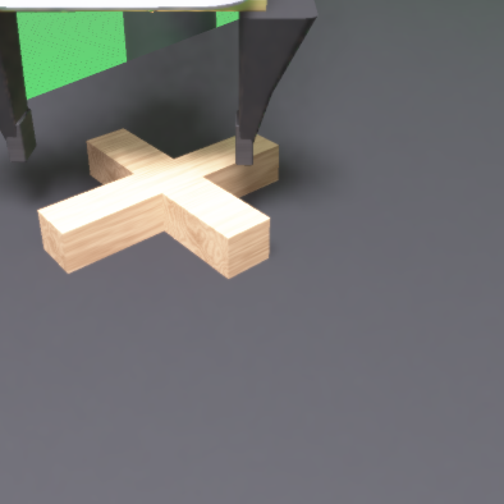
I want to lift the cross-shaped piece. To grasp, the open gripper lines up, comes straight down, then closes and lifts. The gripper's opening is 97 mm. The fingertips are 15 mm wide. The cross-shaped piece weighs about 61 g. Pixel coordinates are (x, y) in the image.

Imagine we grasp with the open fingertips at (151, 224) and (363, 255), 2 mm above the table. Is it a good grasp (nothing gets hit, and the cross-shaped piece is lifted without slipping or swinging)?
No
